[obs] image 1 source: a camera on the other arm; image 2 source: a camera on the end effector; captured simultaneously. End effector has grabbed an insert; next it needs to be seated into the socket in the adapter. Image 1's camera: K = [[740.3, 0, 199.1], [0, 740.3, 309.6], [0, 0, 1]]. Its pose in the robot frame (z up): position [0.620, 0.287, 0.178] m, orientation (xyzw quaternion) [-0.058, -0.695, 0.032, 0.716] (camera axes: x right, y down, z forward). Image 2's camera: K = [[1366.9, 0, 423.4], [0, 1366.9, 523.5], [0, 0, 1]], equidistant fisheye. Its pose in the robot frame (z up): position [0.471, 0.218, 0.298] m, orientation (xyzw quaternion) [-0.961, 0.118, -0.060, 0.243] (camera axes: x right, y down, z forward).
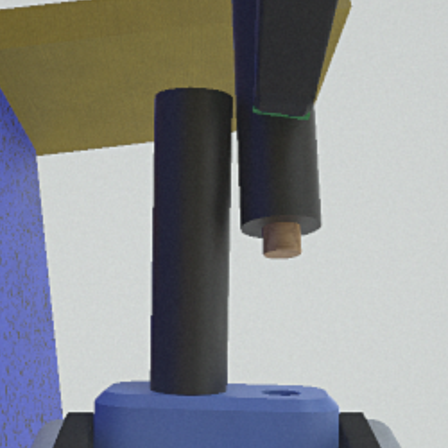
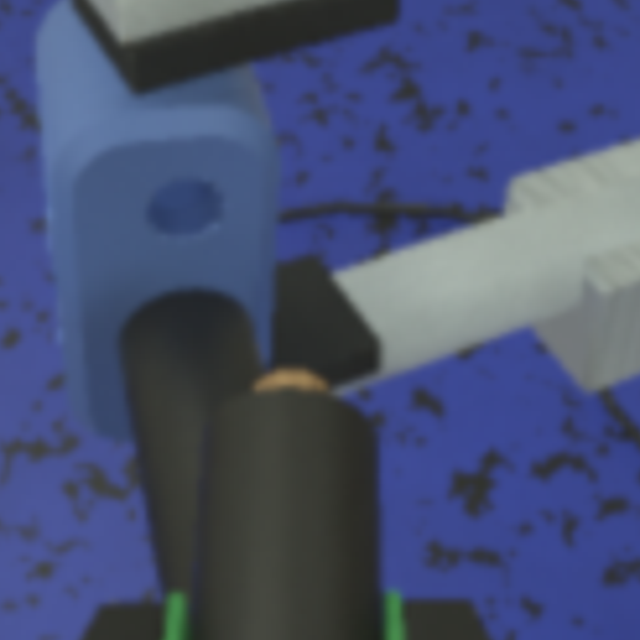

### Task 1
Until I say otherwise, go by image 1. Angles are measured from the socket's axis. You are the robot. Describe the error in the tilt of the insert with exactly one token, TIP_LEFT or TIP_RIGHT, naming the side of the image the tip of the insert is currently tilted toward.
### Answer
TIP_RIGHT
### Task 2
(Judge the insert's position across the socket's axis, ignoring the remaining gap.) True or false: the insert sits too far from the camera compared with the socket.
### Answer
False
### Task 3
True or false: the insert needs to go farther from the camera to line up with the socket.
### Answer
True
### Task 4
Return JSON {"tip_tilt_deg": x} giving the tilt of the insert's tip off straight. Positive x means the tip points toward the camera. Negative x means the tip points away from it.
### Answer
{"tip_tilt_deg": 12}
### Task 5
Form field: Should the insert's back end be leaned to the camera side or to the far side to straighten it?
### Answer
The back end should be leaned 12° to the camera side.
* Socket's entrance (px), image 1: (280, 392)
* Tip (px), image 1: (282, 254)
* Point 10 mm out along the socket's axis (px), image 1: (281, 341)
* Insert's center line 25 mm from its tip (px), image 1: (276, 128)
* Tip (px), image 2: (291, 397)
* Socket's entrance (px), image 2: (185, 210)
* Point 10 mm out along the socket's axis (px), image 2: (200, 275)
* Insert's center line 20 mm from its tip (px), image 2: (287, 591)
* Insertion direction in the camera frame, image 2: [-0.26, -0.77, 0.58]
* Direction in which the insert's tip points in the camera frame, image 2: [-0.04, -0.82, 0.57]
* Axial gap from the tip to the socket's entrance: 27 mm
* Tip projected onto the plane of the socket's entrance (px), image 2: (239, 208)
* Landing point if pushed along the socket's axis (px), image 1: (279, 396)
